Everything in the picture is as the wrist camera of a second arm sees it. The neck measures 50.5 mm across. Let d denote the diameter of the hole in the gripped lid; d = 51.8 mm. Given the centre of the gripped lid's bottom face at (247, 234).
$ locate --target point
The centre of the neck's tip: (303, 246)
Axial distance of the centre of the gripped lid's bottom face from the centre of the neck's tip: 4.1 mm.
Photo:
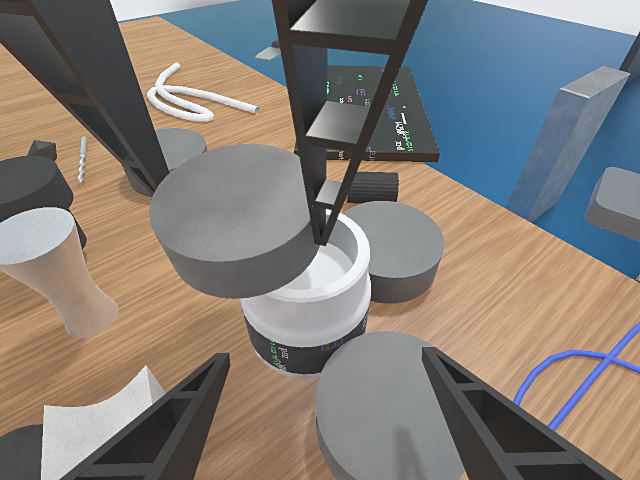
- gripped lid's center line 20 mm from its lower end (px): (236, 195)
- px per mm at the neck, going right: 2.6
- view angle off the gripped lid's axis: 43.0 degrees
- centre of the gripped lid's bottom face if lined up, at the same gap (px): (303, 238)
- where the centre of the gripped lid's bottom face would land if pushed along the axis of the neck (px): (248, 242)
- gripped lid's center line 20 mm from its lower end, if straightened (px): (238, 191)
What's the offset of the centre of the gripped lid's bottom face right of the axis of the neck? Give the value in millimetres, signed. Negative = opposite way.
-20.5
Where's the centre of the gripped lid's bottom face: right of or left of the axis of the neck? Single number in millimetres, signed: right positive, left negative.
-20.5
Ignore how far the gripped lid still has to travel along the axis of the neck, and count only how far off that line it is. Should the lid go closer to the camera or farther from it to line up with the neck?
Closer
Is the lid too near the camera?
No
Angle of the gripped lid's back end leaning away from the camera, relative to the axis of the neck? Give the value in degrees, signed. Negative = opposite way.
-4.7
